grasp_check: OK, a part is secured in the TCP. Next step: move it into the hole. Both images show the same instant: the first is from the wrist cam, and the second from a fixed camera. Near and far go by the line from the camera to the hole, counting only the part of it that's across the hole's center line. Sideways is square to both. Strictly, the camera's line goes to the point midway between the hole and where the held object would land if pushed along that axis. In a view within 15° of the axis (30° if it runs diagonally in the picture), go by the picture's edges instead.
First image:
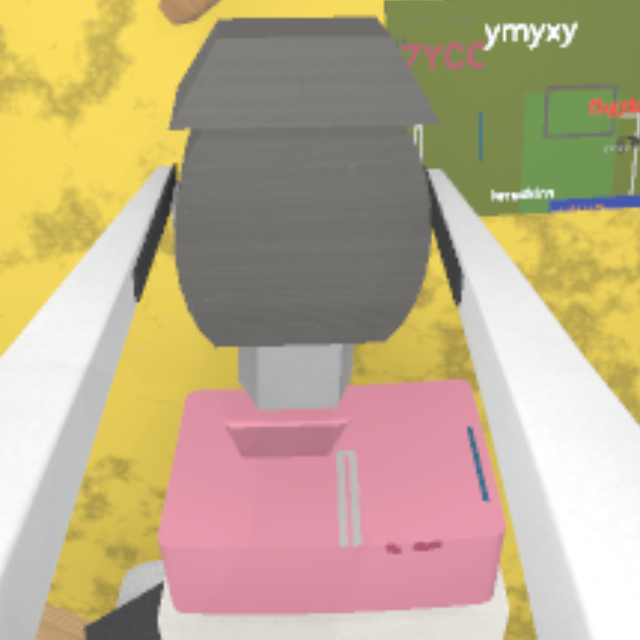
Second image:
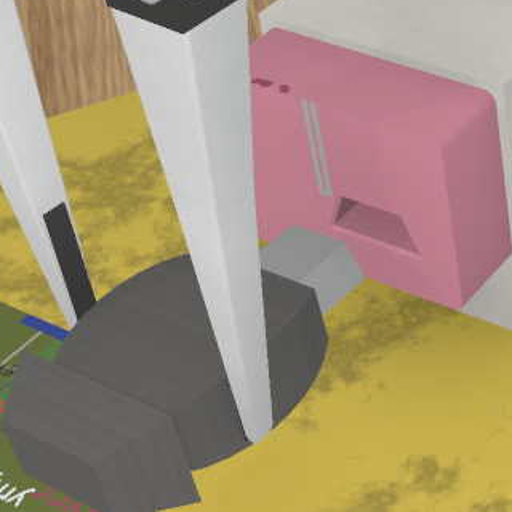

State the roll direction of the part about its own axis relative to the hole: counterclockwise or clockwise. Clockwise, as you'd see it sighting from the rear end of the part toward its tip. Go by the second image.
counterclockwise
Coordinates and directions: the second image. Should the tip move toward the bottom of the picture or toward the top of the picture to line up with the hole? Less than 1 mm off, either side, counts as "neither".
down
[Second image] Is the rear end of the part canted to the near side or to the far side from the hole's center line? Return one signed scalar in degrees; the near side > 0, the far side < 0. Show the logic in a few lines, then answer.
If it were straight, the part would be seen about 57° from end-on
It's seen about 60° from end-on
Its rear end leans 60 - 57 = 3° to the far side, so its tip points to the near side
Answer: -3
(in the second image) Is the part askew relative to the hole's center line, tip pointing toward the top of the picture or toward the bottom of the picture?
down
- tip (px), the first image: (296,396)
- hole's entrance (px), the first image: (286,438)
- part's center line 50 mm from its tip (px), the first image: (300,172)
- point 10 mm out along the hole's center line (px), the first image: (283,403)
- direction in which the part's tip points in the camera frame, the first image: [0.02, 0.93, 0.37]
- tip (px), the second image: (323,248)
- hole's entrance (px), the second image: (372,225)
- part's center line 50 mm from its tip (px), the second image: (158,384)
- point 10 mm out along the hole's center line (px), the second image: (346,249)
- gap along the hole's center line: 13.9 mm
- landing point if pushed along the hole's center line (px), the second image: (360,213)
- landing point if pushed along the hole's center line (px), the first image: (299,445)
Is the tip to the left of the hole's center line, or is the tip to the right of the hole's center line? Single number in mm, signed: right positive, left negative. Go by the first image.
2.8
